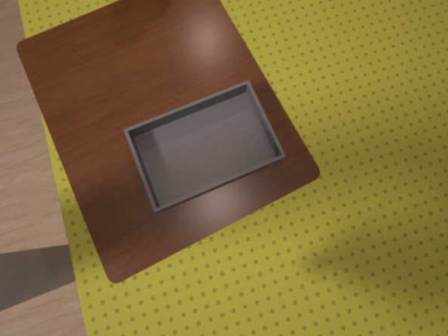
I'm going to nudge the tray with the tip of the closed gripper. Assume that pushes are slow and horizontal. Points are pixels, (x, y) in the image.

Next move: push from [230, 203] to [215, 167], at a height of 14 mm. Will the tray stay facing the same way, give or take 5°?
Yes
